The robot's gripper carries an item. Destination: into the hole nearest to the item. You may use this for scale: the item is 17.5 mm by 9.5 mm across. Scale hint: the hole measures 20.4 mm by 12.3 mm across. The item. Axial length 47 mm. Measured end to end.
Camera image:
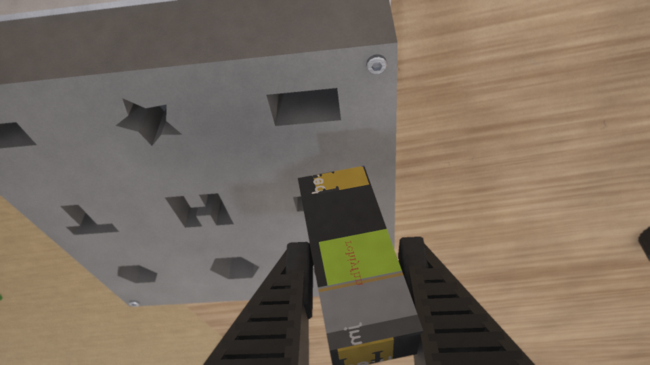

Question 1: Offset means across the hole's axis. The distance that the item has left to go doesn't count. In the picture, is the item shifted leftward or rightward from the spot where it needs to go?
It's shifted rightward.
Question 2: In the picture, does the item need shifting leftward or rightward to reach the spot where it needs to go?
It needs shifting leftward.
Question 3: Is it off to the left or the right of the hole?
right
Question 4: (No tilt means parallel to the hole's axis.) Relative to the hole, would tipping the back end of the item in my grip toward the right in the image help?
No
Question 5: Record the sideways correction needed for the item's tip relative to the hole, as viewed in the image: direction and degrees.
Right, 9°
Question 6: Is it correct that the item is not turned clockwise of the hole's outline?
No
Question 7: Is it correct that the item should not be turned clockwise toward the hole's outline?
Yes
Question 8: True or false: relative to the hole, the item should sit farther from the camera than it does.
False
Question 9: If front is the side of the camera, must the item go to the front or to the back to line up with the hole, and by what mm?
To the front, 5 mm.
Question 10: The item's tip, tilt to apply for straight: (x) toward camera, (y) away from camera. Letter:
x
